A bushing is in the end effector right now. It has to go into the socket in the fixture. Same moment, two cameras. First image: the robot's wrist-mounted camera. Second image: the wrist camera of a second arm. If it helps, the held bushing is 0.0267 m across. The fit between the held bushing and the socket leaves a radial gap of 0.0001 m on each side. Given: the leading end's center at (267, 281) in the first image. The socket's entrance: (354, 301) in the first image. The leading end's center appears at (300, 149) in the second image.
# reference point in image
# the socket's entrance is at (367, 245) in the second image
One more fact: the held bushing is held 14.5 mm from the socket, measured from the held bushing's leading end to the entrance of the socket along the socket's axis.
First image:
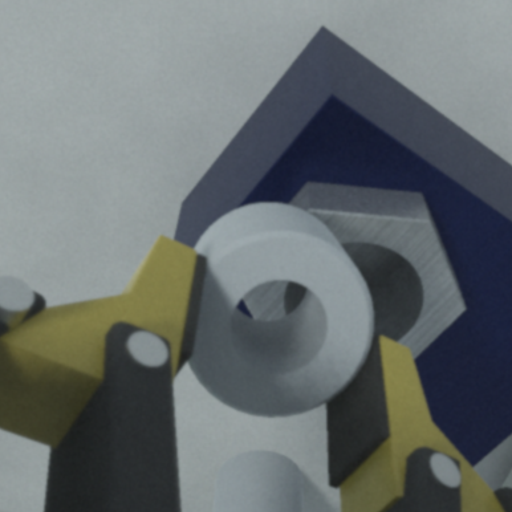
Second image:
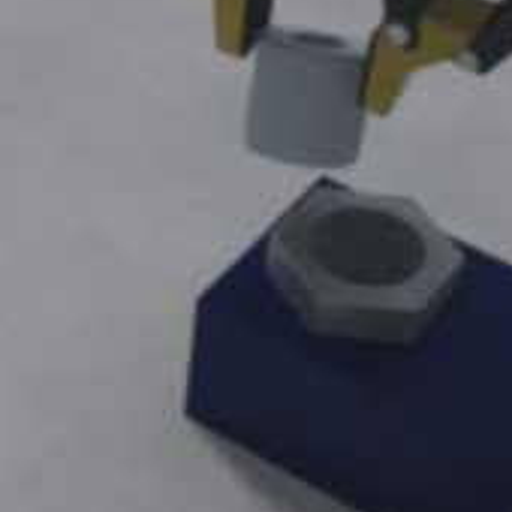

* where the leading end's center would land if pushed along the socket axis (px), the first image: (269, 234)
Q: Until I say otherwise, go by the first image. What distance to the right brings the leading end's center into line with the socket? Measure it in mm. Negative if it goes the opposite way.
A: 15.1
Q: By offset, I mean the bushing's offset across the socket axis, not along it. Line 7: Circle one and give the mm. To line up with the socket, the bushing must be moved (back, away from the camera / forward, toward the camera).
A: Back, away from the camera, 16.1 mm
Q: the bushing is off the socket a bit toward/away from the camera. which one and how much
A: toward, 16.1 mm
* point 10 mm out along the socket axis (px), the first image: (358, 335)
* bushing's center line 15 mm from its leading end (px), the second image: (312, 81)
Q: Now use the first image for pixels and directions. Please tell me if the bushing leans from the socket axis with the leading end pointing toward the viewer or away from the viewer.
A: away
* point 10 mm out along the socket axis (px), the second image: (375, 211)
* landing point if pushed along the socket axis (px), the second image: (291, 200)
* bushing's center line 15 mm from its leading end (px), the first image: (274, 308)
